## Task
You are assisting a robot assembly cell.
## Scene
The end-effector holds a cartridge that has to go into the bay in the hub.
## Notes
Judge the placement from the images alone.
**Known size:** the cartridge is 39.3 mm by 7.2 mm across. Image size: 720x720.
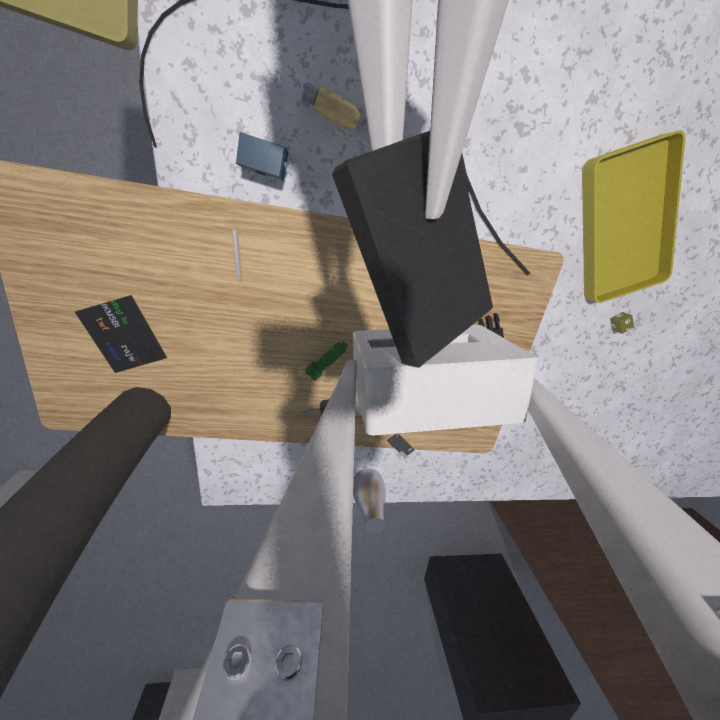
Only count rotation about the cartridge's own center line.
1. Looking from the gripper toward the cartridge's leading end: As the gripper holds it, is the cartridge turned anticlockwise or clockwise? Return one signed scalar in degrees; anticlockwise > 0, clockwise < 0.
-8
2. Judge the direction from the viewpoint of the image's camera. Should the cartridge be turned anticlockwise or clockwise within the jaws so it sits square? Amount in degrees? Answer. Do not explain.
8 degrees anticlockwise
